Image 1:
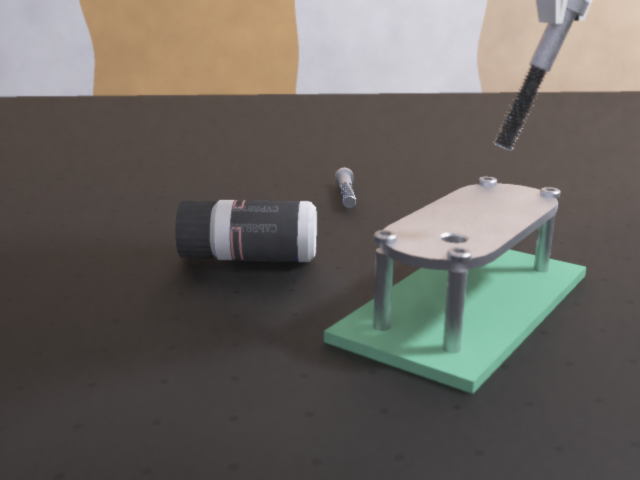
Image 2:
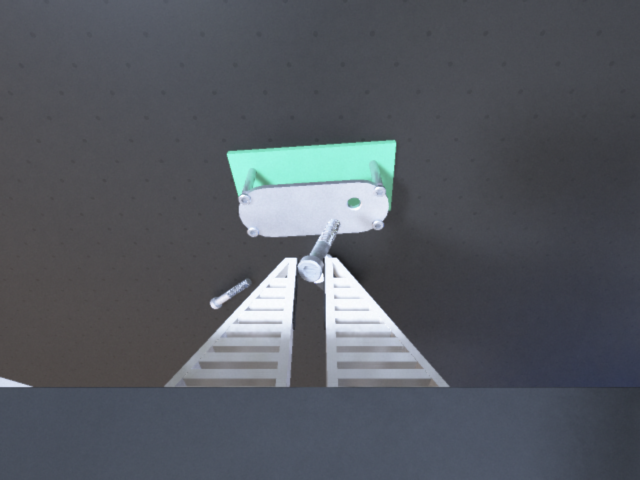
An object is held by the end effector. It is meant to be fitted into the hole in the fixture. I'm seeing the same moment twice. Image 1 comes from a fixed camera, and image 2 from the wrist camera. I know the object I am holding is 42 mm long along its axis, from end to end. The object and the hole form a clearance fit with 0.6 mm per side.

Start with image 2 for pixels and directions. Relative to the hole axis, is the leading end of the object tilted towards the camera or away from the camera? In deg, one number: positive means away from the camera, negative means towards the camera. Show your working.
Leading end at (334, 224)
30 mm back along its center line: (317, 255)
If it were straight, that would be at (336, 272)
The difference has a component of 14.8 px towards the camera
At about 1.78 px/mm, that's 14.8 / 1.78 = 8.3 mm
Its rear end leans asin(8.3 / 30) = 16° that way, so its leading end points away from the camera
So: 16

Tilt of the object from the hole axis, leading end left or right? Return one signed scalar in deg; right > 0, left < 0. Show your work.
Leading end at (334, 224)
30 mm back along its center line: (317, 255)
If it were straight, that would be at (336, 272)
The difference has a component of 16.7 px left
At about 2.54 px/mm, that's 16.7 / 2.54 = 6.6 mm
Its rear end leans asin(6.6 / 30) = 13° that way, so its leading end points right
So: 13

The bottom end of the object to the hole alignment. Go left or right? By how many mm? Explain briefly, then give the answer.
Leading end at (334, 224), hole at (354, 203)
Gap along the axis ≈ 25.0 mm
Pushed straight in, it lands at (332, 193)
Its miss has a component of 20.2 px left
Scale that way ≈ 1.92 px/mm
Offset = 20.2 / 1.92 = 10.5 mm
So: right, 10.5 mm

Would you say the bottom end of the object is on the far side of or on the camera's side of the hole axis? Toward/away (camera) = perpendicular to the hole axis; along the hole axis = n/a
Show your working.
Image 2: leading end at (334, 224), hole at (354, 203)
Image 1: leading end at (502, 146), hole at (454, 238)
Let g be the gap along the axis, d the offset away from image 2's camera, and s the offset to the right in image 2
s ≈ -10.6 mm
In image 2 it looks 8.2 mm out along the axis: 0.59 g + 0.8 d + 0.04 s = 8.2
In image 1 it looks 25.9 mm out along the axis: 0.94 g + 0.13 d - 0.32 s = 25.9
Solving: g = 25.0 mm, d = -7.7 mm
So: camera's side

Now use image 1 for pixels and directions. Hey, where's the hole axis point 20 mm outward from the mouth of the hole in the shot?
(459, 168)

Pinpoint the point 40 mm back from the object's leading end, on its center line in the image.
(569, 3)

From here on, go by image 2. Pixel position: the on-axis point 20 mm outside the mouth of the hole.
(357, 228)

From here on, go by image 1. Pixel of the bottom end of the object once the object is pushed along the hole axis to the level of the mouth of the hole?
(494, 232)

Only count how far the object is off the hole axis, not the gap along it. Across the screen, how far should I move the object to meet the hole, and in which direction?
10.9 mm to the left

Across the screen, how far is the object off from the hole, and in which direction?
10.9 mm to the right
